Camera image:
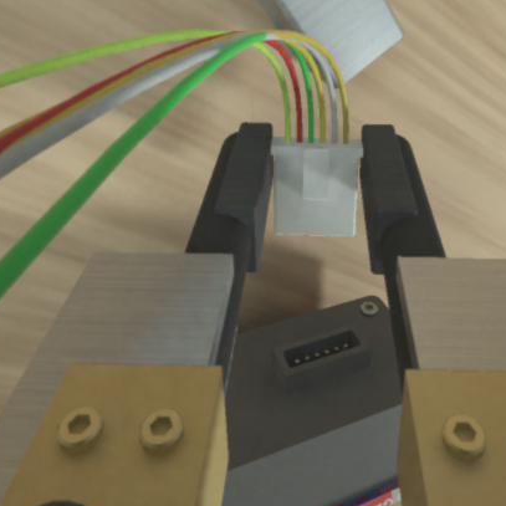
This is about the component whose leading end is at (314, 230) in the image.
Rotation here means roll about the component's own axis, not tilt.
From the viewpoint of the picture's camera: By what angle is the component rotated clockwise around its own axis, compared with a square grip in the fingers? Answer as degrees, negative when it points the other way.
0
